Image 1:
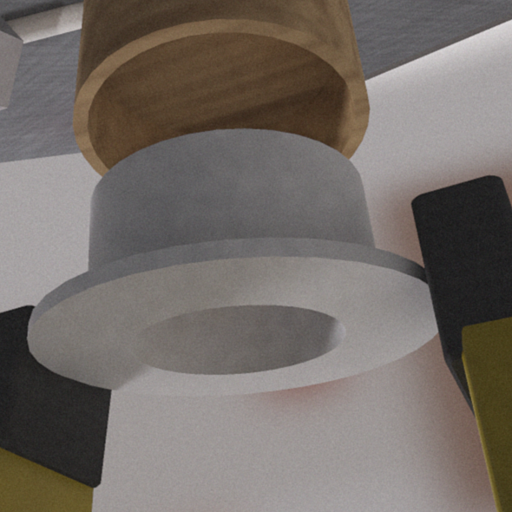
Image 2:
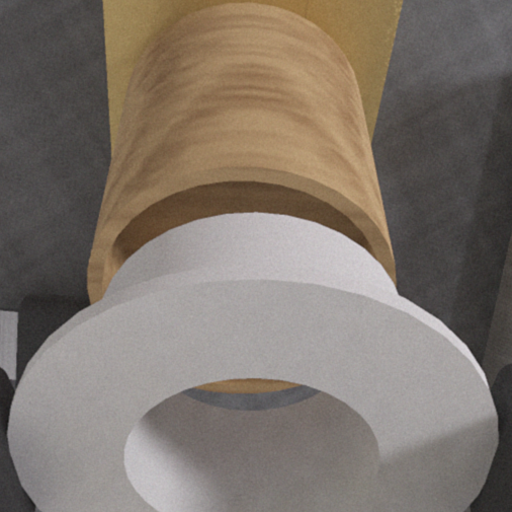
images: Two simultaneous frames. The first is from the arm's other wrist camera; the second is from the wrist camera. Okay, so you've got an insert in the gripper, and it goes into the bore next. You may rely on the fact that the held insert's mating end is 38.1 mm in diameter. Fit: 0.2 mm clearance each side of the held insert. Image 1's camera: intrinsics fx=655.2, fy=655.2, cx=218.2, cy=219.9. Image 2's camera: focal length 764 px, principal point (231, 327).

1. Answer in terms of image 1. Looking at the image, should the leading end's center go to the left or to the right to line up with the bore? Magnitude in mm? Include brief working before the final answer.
Leading end at (227, 210), bore at (221, 133)
Gap along the axis ≈ 11.1 mm
Pushed straight in, it lands at (223, 147)
Its miss has a component of 0.9 px to the right
Scale that way ≈ 6.77 px/mm
Offset = 0.9 / 6.77 = 0.1 mm
Answer: 0.1 mm left
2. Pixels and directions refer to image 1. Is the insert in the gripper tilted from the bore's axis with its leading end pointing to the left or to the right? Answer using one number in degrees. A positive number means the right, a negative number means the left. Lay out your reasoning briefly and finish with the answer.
Leading end at (227, 210)
10 mm back along its center line: (232, 275)
If it were straight, that would be at (230, 273)
The difference has a component of 1.4 px to the right
At about 7.49 px/mm, that's 1.4 / 7.49 = 0.2 mm
Its rear end leans asin(0.2 / 10) = 1° that way, so its leading end points to the left
Answer: -1
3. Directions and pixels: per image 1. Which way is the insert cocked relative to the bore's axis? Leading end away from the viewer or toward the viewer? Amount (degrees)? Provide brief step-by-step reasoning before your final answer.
If it were straight, the insert would be seen about 58° from end-on
It's seen about 61° from end-on
Its rear end leans 61 - 58 = 3° away from the viewer, so its leading end points toward the viewer
Answer: 3° toward
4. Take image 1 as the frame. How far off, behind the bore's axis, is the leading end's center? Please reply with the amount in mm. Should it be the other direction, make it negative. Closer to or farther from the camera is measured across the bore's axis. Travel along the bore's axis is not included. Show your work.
Image 1: leading end at (227, 210), bore at (221, 133)
Image 2: leading end at (250, 339), bore at (241, 296)
Let g be the gap along the axis, d the offset away from image 1's camera, and s the offset to the right in image 1
s ≈ 0.1 mm
In image 1 it looks 10.7 mm out along the axis: 0.78 g + 0.63 d = 10.7
In image 2 it looks 5.4 mm out along the axis: 0.69 g - 0.67 d - 0.29 s = 5.4
Solving: g = 11.1 mm, d = 3.3 mm
Answer: 3.3
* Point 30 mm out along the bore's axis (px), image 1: (233, 326)
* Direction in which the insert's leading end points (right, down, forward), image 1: [-0.06, -0.88, 0.48]
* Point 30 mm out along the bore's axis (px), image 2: (239, 481)
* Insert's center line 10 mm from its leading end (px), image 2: (250, 398)
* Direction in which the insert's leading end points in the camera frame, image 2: [0.01, -0.68, 0.73]
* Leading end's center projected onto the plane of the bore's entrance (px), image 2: (250, 279)
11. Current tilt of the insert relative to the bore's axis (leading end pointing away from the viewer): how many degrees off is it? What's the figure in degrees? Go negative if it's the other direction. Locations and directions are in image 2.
3
